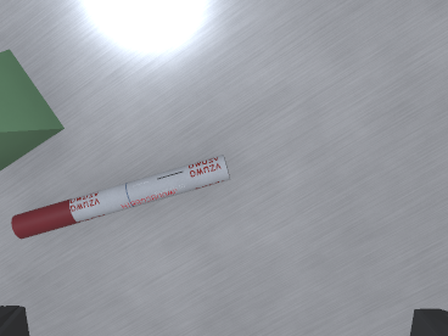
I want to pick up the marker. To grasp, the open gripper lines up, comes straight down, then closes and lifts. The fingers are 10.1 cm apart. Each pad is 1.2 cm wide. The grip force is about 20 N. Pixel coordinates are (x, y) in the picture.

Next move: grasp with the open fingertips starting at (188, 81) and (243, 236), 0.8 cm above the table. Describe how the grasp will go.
It's held firmly, and lifts cleanly.
